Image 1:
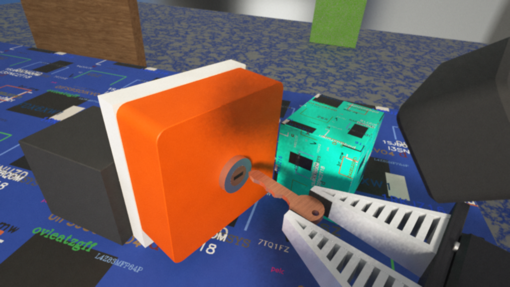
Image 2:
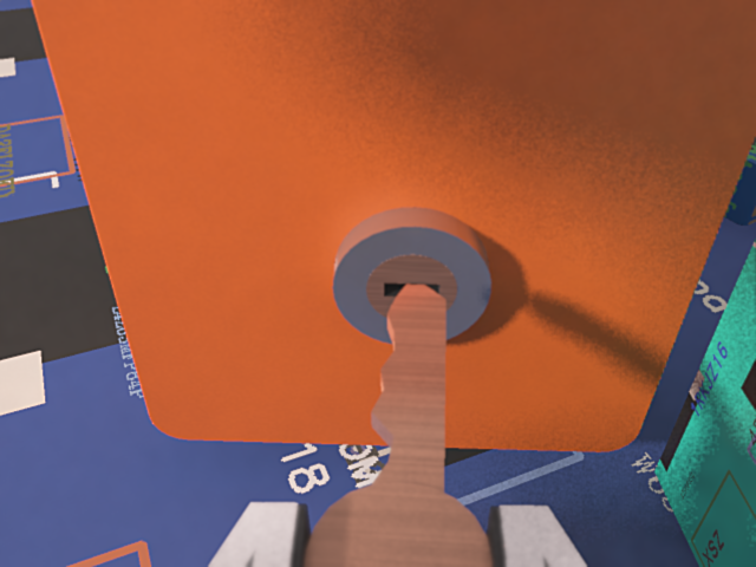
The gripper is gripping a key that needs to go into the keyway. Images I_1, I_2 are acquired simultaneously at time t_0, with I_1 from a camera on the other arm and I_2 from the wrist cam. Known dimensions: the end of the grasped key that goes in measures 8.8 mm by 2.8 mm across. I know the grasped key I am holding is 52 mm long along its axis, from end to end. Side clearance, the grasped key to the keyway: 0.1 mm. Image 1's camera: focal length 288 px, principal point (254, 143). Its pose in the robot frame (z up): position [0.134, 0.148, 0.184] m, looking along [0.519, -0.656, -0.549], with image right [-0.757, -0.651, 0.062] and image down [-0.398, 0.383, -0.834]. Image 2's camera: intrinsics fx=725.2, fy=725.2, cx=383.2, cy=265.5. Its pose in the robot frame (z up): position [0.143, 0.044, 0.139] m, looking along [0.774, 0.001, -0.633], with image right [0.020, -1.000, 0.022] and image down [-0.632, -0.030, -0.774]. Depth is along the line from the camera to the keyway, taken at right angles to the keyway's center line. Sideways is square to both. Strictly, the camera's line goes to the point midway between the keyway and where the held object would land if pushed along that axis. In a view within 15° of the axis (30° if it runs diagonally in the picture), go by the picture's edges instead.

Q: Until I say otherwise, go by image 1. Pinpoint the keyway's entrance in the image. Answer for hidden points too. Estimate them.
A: (238, 175)
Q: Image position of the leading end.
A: (250, 172)
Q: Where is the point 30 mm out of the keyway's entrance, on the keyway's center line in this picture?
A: (274, 198)
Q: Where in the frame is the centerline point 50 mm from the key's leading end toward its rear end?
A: (317, 217)
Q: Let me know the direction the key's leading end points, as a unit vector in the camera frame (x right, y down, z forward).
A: [-0.72, -0.41, 0.56]
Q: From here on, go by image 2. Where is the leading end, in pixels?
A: (415, 291)
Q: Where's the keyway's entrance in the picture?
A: (411, 290)
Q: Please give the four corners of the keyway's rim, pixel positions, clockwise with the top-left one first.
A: (384, 282), (440, 284), (438, 298), (383, 296)
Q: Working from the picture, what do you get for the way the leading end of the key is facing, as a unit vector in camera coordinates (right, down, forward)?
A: [0.07, -0.62, 0.78]
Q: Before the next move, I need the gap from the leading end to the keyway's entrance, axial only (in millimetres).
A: 9.5 mm
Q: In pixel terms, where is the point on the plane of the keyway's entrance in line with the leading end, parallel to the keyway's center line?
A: (414, 251)
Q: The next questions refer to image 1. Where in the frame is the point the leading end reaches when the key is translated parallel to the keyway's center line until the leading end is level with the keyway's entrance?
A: (239, 166)
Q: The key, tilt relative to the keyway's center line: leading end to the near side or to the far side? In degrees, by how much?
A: far side, 3 deg
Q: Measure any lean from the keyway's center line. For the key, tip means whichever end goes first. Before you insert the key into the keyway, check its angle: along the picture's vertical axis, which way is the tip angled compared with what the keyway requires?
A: Up
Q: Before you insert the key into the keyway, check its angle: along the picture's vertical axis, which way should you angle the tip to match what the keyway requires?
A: Down
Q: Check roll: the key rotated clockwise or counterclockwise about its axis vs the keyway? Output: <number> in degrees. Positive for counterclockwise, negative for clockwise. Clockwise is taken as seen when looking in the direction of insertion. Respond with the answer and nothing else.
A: 2
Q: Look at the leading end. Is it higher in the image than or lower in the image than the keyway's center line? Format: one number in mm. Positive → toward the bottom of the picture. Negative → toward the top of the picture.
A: -5.5
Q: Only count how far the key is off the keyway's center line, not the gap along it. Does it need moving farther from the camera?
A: Yes.
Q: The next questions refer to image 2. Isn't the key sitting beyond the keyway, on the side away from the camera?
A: No
